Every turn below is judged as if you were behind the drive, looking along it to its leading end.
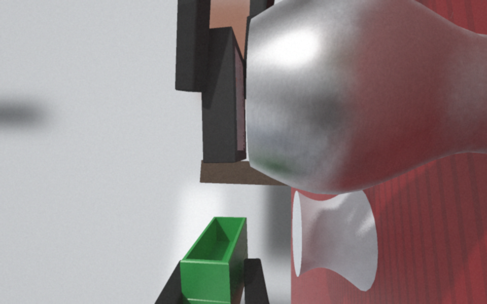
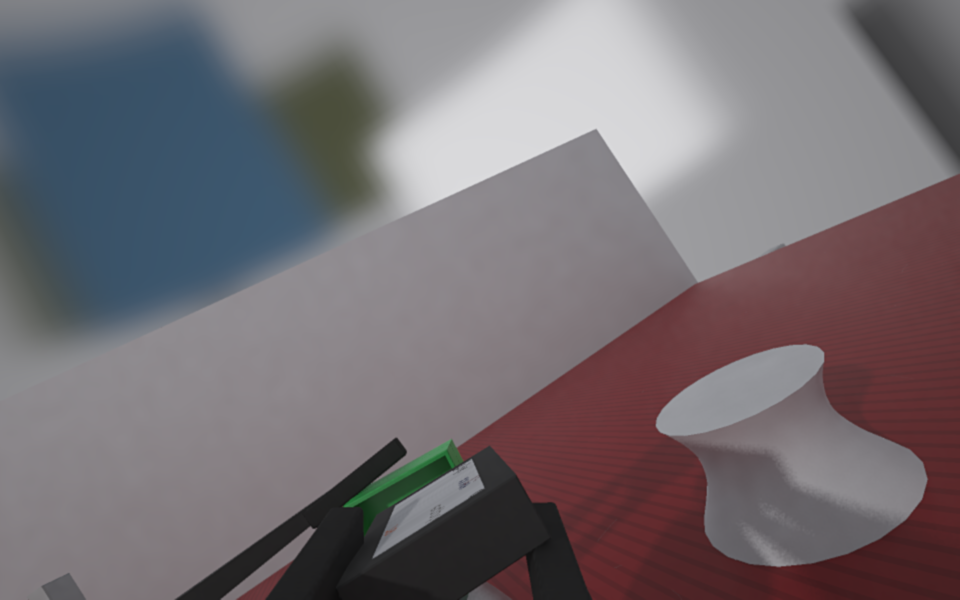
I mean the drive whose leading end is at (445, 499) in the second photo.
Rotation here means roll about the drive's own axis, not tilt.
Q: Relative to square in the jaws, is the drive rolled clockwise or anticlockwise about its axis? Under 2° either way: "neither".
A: Anticlockwise
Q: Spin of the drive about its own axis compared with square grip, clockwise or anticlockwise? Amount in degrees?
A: 29° anticlockwise
